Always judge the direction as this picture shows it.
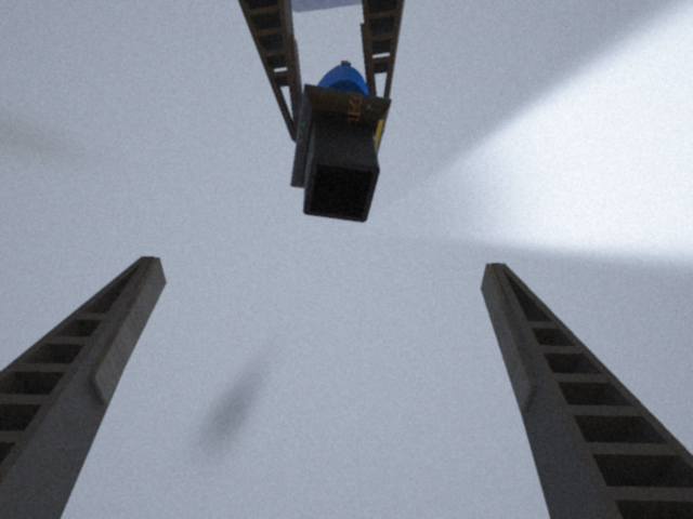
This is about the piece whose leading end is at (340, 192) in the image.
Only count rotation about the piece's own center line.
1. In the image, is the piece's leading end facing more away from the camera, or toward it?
toward

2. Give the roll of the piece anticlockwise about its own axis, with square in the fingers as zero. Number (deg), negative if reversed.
-19.0
